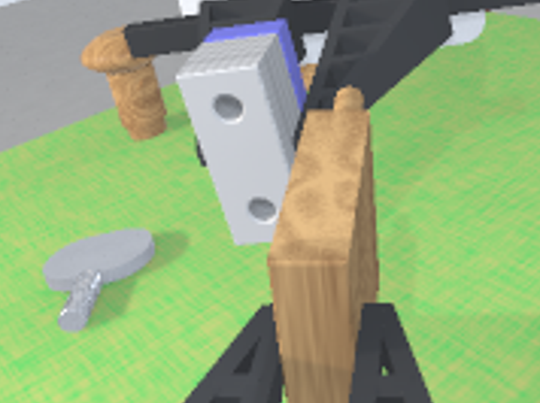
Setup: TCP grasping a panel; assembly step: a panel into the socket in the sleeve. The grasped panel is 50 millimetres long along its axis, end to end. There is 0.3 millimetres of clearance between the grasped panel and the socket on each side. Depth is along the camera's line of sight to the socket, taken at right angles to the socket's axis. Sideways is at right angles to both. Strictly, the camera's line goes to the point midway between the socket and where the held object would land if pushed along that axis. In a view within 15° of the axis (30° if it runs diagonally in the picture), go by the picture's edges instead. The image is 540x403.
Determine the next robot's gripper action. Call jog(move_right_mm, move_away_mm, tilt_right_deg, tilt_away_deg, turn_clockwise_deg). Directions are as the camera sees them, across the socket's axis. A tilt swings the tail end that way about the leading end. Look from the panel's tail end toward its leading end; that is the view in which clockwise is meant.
jog(-19.3, 14.5, -5, 0, -10)

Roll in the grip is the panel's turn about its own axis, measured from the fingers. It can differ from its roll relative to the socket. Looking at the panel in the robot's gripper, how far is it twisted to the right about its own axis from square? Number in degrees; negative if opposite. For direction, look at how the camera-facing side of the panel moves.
0.0
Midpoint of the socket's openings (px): (245, 161)
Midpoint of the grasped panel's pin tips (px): (354, 151)
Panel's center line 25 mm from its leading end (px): (339, 239)
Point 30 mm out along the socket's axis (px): (192, 261)
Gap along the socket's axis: 3.0 mm
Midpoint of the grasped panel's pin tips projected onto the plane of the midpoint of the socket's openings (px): (356, 143)
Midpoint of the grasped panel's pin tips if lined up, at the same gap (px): (240, 170)
